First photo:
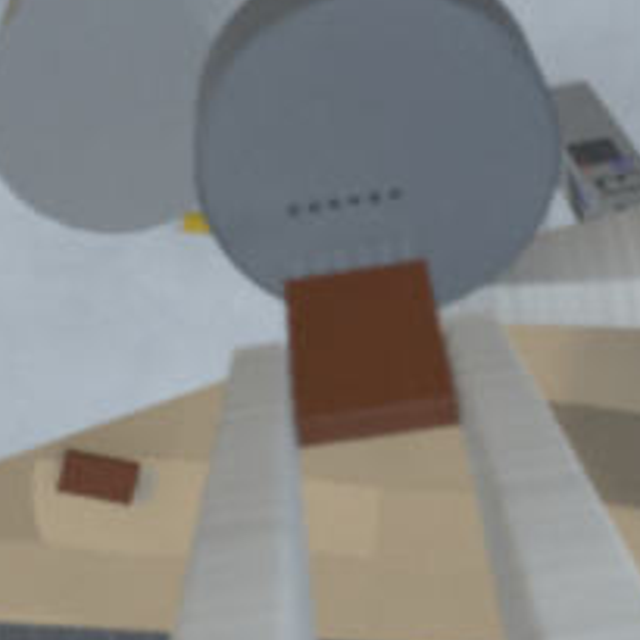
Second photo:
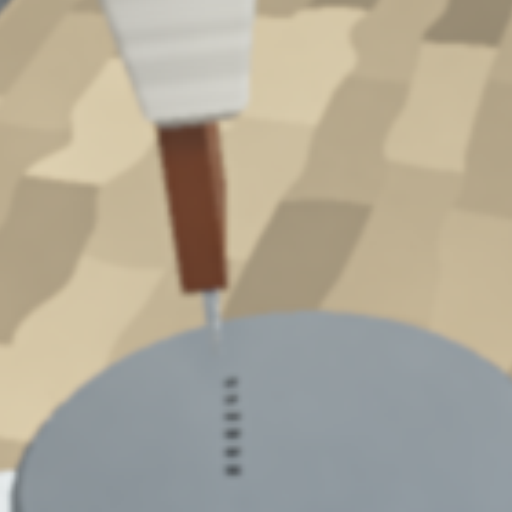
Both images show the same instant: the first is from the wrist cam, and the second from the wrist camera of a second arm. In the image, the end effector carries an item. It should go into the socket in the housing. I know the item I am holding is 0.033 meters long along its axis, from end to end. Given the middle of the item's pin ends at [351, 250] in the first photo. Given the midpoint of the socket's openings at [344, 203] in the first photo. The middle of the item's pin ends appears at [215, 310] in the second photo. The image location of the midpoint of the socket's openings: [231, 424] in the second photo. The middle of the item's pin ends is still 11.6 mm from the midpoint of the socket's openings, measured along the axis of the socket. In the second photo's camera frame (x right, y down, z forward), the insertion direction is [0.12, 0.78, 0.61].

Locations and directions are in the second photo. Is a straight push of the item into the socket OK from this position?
Yes. It's lined up and straight, so guide it straight in.

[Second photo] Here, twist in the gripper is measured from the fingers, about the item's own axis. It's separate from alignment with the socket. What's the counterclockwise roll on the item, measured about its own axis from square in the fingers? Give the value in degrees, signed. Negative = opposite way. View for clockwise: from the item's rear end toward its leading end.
0

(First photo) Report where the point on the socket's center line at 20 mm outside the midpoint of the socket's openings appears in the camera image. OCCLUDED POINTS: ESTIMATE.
[357, 288]

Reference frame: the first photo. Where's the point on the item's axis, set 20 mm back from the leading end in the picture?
[366, 347]

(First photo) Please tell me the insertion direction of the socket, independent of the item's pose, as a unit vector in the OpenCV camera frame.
[-0.04, -0.52, 0.85]

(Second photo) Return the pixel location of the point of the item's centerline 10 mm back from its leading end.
[200, 202]

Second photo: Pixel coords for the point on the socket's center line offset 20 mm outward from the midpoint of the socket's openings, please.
[202, 220]

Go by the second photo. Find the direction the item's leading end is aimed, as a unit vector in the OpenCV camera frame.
[0.12, 0.78, 0.61]

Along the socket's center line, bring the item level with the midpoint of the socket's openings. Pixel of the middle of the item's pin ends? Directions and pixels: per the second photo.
[231, 424]

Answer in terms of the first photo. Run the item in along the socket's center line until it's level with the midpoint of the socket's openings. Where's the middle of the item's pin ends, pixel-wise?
[344, 203]
